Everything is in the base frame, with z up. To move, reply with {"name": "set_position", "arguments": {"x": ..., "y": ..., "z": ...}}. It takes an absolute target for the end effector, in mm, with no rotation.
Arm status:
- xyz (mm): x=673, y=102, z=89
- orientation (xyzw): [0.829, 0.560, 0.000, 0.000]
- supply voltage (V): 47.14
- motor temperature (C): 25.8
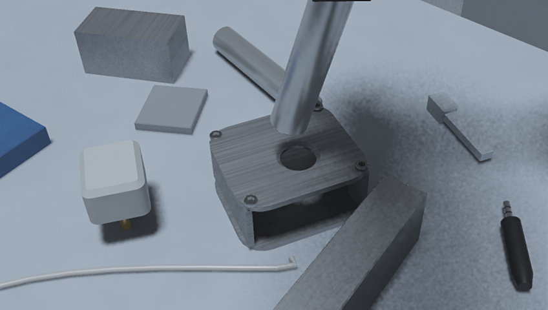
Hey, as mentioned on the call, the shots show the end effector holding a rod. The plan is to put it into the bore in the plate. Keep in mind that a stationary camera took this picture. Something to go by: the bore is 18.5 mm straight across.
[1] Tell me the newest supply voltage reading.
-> 47.14 V
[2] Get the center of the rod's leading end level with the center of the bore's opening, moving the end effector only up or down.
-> {"name": "set_position", "arguments": {"x": 673, "y": 102, "z": 69}}
